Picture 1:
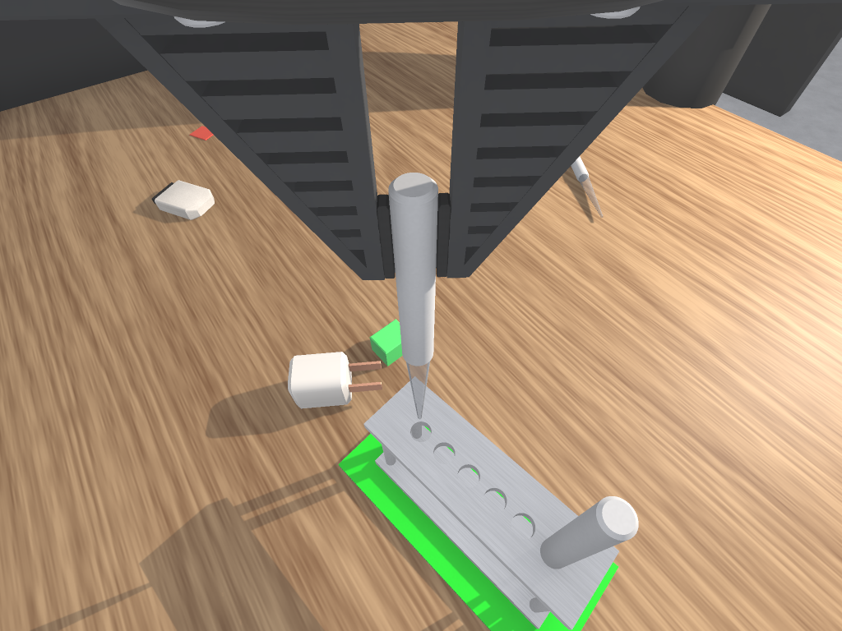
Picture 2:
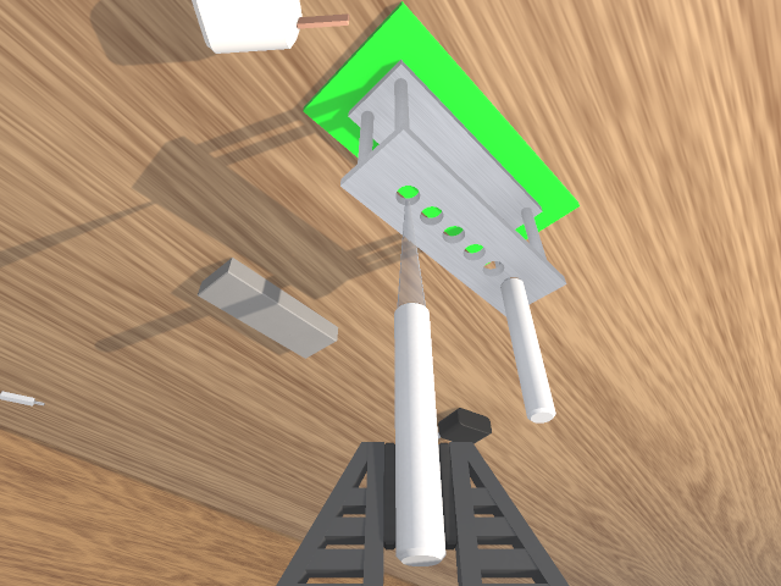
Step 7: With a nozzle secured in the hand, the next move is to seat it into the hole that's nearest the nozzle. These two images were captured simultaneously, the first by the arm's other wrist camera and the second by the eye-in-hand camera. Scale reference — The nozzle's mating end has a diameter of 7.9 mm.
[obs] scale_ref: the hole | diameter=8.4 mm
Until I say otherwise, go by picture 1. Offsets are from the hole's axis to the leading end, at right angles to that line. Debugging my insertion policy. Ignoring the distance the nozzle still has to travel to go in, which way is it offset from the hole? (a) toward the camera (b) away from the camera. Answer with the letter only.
b

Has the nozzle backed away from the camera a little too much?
Yes
